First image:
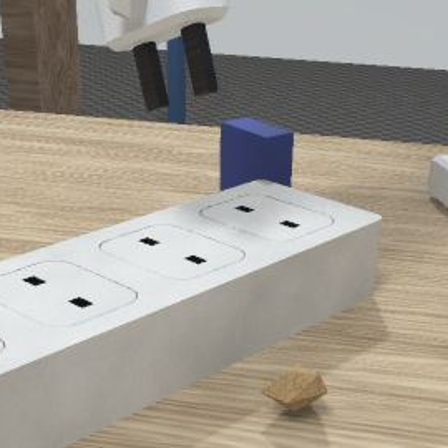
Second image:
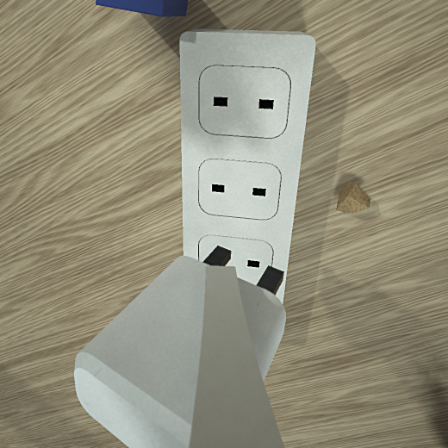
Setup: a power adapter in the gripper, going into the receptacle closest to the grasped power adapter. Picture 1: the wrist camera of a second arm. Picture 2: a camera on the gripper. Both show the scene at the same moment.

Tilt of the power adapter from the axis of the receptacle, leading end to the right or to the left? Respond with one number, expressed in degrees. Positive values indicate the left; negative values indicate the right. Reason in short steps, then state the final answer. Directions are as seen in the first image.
Leading end at (182, 102)
20 mm back along its center line: (166, 30)
If it were straight, that would be at (181, 29)
The difference has a component of 15.1 px to the left
At about 3.47 px/mm, that's 15.1 / 3.47 = 4.4 mm
Its rear end leans asin(4.4 / 20) = 13° that way, so its leading end points to the right
So: -13
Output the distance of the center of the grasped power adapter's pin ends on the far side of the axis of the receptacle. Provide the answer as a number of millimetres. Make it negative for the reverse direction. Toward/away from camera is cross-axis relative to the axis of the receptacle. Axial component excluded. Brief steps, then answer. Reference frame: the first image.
The first image: leading end at (182, 102), receptacle at (172, 250)
The second image: leading end at (249, 261), receptacle at (238, 190)
Let g be the gap along the axis, d the offset away from the first image's camera, and s the offset to the right in the first image
s ≈ 3.5 mm
In the first image it looks 43.2 mm out along the axis: 0.93 g + 0.37 d = 43.2
In the second image it looks 8.3 mm across the axis (right is positive): -0.77 d + 0.64 s = 8.3
Solving: g = 49.6 mm, d = -7.9 mm
So: -7.9
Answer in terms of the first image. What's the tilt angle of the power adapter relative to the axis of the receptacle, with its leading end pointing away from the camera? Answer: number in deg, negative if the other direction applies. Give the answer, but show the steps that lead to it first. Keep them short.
If it were straight, the power adapter would be seen about 77° from end-on
It's seen about 94° from end-on
Its rear end leans 94 - 77 = 17° further from the camera, so its leading end points nearer to the camera
So: -17
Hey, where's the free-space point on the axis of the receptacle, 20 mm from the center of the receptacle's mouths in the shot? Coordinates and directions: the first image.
(171, 191)
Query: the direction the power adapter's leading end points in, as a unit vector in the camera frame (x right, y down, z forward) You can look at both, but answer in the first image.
[0.21, 0.94, 0.28]
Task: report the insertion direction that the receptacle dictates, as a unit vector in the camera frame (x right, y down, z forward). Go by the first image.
[-0.03, 0.84, 0.55]
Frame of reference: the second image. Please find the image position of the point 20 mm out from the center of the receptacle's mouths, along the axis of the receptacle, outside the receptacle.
(235, 211)
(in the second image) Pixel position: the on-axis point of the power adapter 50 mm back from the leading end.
(174, 368)
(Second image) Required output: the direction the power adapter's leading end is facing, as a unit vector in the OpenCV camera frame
[0.49, -0.26, 0.83]
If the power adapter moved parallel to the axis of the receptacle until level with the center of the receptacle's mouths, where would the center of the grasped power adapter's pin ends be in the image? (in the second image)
(253, 196)
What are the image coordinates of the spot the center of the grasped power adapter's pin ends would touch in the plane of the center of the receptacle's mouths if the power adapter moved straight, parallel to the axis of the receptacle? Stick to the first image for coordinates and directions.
(182, 259)
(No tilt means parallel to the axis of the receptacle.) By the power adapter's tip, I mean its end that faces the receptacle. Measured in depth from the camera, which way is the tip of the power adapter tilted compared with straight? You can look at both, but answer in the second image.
Away from the camera
